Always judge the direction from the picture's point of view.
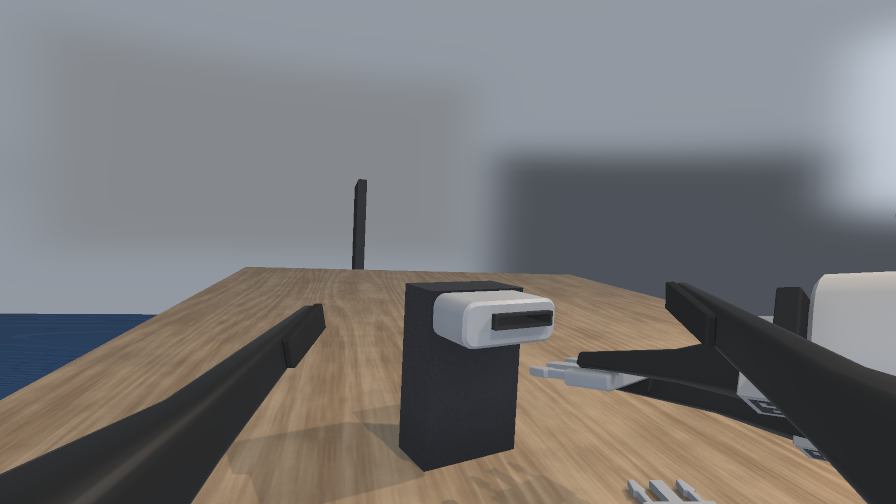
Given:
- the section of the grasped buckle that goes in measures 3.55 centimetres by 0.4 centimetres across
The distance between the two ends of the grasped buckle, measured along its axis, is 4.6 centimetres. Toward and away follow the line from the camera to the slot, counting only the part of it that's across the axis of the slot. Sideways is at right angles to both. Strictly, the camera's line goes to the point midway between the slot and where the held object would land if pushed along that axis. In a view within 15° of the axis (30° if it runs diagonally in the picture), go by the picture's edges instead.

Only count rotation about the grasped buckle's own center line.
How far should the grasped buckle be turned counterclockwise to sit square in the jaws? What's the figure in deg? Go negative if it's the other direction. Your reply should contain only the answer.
-31.0
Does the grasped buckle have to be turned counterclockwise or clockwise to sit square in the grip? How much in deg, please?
clockwise, 31.0 degrees
